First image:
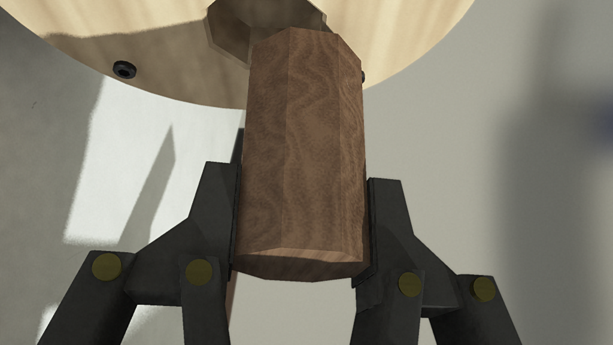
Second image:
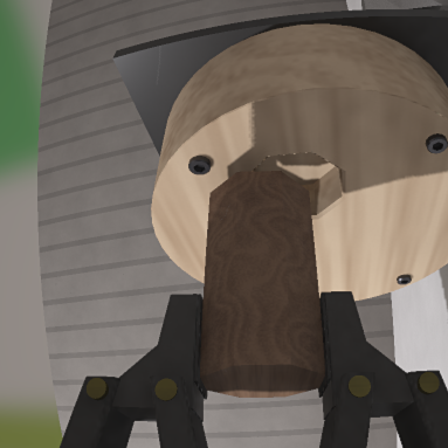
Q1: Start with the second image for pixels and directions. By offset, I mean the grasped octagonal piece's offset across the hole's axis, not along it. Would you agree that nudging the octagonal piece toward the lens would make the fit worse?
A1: Yes

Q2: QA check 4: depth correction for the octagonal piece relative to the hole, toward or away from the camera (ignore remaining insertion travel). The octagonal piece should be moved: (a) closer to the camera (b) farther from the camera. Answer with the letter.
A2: b

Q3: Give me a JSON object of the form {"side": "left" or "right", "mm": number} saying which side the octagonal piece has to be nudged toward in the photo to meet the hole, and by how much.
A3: {"side": "right", "mm": 10.4}

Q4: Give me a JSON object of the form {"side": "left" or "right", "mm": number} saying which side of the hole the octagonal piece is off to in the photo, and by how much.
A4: {"side": "left", "mm": 10.4}
